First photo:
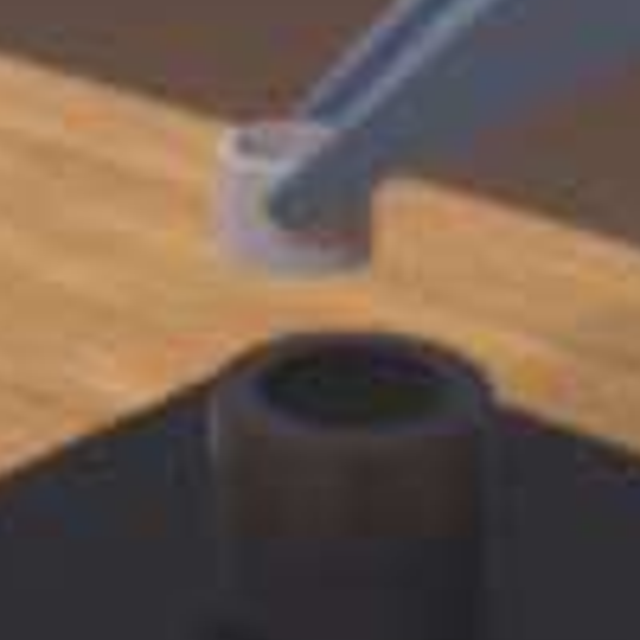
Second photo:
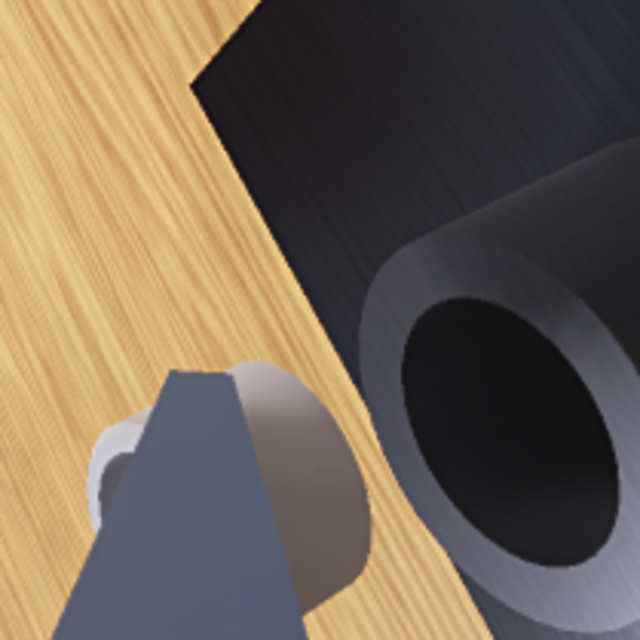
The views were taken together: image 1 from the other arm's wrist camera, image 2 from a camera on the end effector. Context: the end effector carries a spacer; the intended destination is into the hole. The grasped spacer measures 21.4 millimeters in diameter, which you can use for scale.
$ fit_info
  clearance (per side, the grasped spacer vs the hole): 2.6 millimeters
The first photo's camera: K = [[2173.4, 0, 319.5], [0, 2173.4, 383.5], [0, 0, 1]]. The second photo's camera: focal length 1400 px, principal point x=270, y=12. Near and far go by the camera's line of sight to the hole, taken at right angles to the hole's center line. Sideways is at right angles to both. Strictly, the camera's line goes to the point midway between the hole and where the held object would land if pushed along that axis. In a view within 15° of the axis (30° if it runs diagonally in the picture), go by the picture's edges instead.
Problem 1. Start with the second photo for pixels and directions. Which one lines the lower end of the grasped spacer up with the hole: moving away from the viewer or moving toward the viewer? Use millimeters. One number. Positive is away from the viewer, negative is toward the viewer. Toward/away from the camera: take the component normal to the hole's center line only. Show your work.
The second photo: leading end at x=286, y=475, hole at x=502, y=431
The first photo: leading end at x=293, y=251, hole at x=353, y=386
Let g be the gap along the axis, d the offset away from the second photo's camera, and s the offset downward in the second photo
s ≈ -6.6 mm
In the second photo it looks 18.6 mm out along the axis: 0.78 g + 0.63 d + 0.02 s = 18.6
In the first photo it looks 17.9 mm out along the axis: 0.9 g - 0.34 d - 0.26 s = 17.9
Solving: g = 19.9 mm, d = 5.1 mm
=> -5.1

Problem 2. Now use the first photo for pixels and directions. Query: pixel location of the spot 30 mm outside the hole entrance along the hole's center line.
x=357, y=181

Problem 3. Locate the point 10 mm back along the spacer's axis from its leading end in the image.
x=295, y=180

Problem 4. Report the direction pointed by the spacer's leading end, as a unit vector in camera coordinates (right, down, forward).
[-0.03, 0.92, 0.39]

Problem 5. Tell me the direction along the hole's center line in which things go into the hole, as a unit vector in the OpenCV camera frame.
[-0.01, 0.90, 0.43]

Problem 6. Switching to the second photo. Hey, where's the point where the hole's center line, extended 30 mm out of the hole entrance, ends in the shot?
x=262, y=585

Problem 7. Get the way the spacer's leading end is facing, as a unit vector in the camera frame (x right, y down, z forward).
[0.74, -0.21, 0.64]

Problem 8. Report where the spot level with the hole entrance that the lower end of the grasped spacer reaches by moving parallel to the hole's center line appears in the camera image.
x=437, y=387

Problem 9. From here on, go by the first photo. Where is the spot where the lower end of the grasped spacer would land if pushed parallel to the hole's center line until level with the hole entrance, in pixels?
x=293, y=385
